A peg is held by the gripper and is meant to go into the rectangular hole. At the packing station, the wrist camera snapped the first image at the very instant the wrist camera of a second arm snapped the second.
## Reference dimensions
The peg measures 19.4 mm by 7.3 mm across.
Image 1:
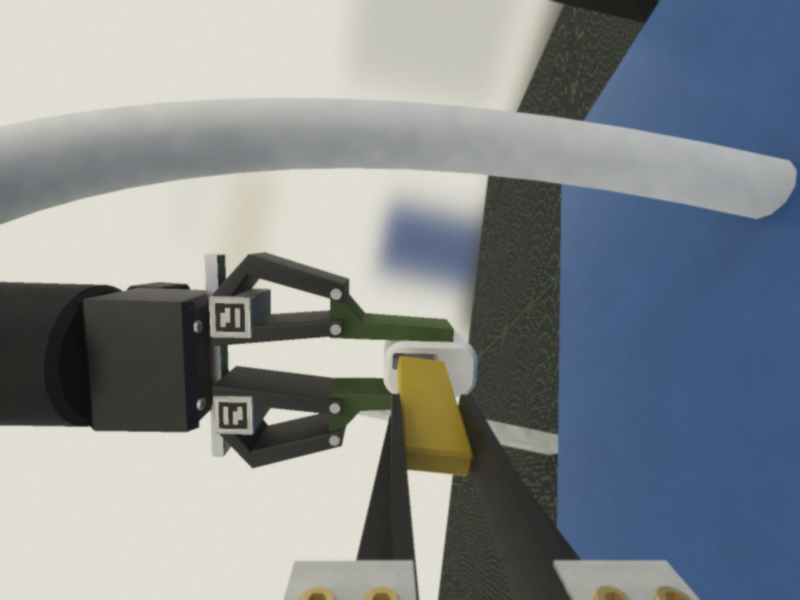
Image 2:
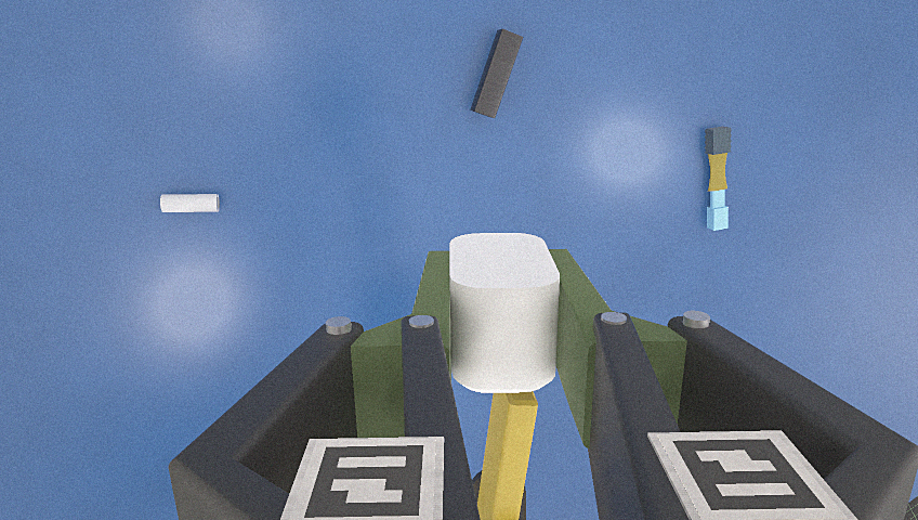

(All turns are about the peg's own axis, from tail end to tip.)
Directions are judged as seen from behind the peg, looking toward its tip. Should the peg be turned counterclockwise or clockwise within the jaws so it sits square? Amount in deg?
6 degrees counterclockwise

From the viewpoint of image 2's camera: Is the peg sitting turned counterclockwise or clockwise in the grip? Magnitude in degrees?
6 degrees counterclockwise

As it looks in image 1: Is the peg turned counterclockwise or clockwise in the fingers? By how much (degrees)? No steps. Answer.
6 degrees clockwise

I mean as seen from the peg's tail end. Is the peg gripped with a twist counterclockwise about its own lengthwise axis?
no

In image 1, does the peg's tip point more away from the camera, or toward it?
away

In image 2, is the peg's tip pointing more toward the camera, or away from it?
toward
